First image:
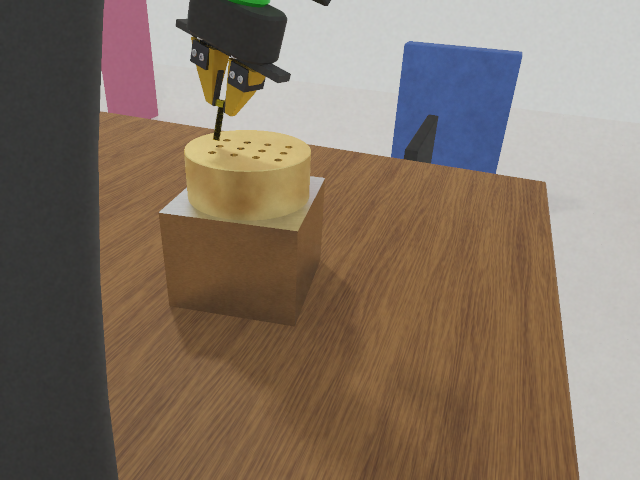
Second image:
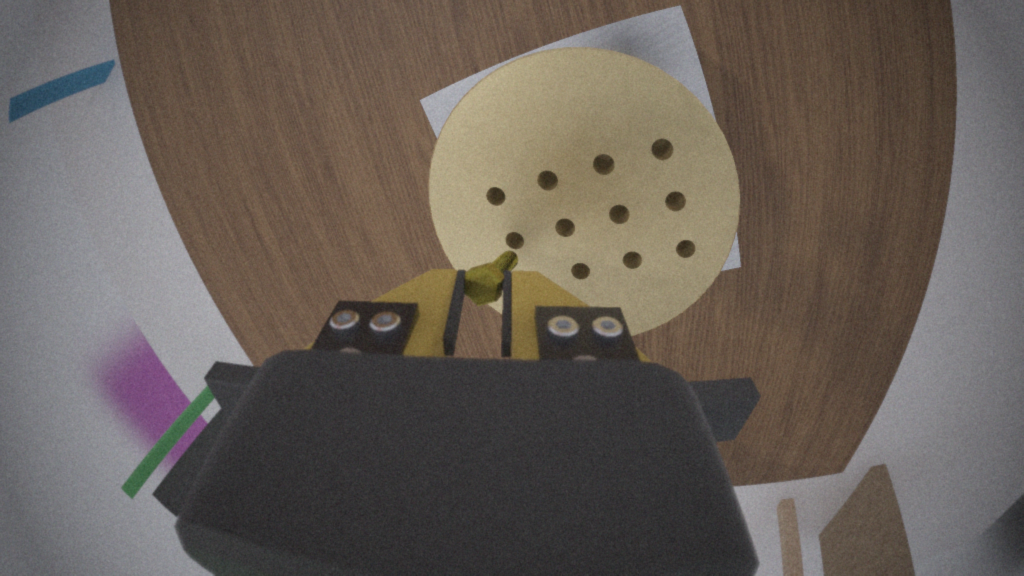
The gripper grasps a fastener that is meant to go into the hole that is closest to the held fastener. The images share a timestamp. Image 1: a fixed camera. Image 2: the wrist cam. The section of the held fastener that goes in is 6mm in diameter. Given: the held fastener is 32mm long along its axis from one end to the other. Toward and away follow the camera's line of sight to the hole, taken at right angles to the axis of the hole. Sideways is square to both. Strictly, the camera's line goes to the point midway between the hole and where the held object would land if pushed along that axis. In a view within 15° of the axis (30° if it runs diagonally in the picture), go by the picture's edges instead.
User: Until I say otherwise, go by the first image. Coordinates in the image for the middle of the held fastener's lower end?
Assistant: (216, 140)
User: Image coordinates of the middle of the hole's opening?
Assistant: (219, 146)
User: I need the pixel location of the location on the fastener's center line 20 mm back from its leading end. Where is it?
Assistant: (220, 114)
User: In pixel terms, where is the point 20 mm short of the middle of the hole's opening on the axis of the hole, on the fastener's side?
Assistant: (218, 121)
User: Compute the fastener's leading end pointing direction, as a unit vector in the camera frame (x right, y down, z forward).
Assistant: [-0.21, 0.94, 0.27]
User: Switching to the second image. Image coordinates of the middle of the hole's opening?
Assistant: (514, 240)
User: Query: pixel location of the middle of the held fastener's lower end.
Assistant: (509, 259)
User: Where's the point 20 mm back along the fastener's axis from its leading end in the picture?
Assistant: (493, 275)
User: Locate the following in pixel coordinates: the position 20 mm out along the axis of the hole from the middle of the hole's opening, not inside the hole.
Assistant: (497, 271)
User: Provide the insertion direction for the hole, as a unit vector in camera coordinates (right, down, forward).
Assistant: [0.25, -0.54, 0.80]
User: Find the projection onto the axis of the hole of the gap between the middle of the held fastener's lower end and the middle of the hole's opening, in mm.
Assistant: 6
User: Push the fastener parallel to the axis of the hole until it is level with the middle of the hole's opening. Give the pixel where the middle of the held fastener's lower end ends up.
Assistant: (514, 250)
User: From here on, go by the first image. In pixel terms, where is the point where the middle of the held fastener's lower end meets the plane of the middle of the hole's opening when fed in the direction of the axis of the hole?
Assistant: (216, 147)
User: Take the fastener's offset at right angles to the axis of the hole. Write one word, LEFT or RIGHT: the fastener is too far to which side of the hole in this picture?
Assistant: LEFT
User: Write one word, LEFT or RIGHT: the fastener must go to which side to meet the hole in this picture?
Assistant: RIGHT
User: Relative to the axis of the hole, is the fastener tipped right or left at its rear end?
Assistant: Right
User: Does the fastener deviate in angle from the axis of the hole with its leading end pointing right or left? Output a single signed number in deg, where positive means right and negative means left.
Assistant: -12
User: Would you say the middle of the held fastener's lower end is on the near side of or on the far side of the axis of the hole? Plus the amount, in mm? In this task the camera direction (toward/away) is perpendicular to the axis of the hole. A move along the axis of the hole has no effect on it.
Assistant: 3 mm to the near side
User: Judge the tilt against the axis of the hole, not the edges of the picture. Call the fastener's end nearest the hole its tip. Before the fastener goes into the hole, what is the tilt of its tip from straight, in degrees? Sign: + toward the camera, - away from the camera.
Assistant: +11°
